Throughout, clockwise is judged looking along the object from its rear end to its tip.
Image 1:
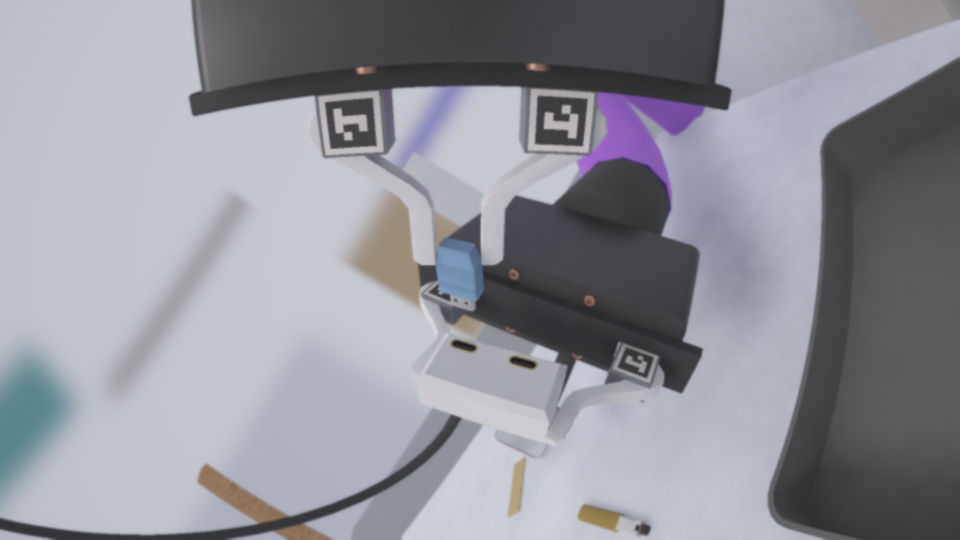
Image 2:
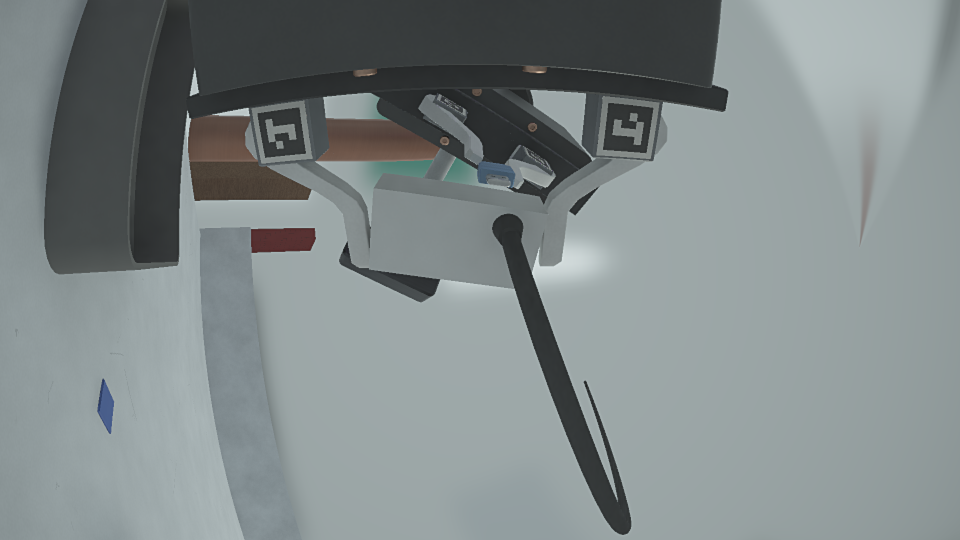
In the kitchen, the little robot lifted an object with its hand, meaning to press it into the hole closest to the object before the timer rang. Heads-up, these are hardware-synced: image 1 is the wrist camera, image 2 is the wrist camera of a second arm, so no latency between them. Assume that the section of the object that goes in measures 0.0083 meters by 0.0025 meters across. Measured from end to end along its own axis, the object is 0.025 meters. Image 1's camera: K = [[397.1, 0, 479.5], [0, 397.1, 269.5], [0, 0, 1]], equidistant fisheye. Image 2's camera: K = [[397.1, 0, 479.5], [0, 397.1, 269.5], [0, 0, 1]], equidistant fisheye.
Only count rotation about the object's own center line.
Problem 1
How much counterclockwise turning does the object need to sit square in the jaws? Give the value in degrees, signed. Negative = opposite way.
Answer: 23.7
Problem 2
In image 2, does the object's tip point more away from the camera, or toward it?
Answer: toward
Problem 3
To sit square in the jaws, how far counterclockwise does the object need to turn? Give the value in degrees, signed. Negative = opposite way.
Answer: 23.7
